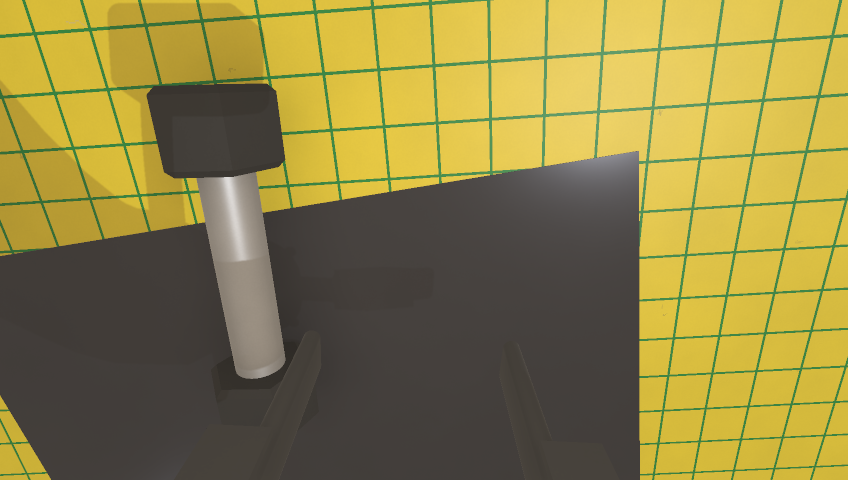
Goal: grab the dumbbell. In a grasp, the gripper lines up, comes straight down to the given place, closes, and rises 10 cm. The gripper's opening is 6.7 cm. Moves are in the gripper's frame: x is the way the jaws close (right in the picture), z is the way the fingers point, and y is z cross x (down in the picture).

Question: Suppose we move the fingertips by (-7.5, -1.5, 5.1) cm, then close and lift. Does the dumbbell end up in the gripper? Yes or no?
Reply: Yes

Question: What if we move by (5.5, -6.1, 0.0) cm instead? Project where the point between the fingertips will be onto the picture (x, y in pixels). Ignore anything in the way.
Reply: (586, 204)

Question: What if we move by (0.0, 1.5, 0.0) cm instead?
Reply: (408, 386)
